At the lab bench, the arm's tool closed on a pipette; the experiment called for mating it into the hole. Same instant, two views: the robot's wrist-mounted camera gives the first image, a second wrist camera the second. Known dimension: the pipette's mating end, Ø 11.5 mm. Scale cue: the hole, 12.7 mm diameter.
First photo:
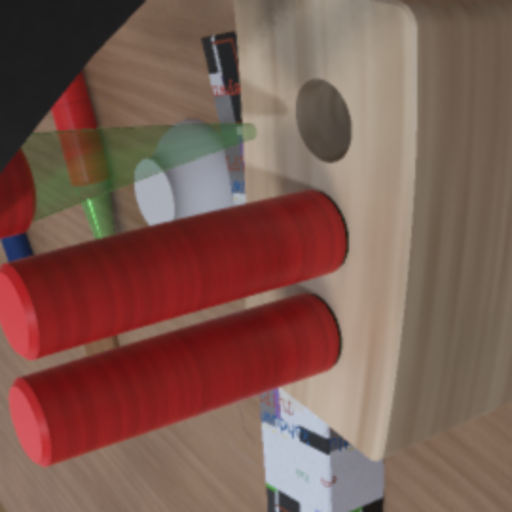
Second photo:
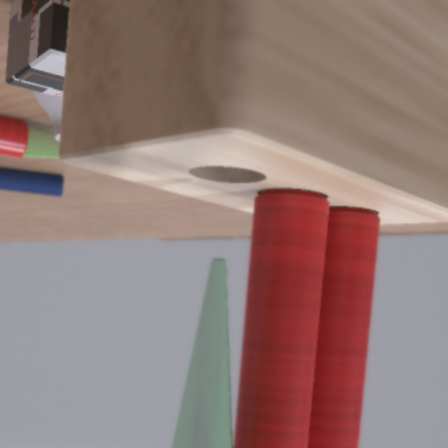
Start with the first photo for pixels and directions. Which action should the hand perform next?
It's lined up and straight, so slide it straight in.
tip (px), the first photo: (252, 131)
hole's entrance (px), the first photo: (322, 120)
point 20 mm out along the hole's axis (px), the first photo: (217, 139)
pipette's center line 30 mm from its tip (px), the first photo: (65, 168)
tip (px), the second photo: (219, 259)
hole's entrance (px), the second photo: (227, 175)
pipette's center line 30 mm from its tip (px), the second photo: (203, 441)
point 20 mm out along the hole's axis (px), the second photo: (217, 298)
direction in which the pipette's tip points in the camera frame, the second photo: [0.09, -1.00, -0.04]
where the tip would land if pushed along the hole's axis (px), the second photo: (226, 174)
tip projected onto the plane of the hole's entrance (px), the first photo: (322, 119)
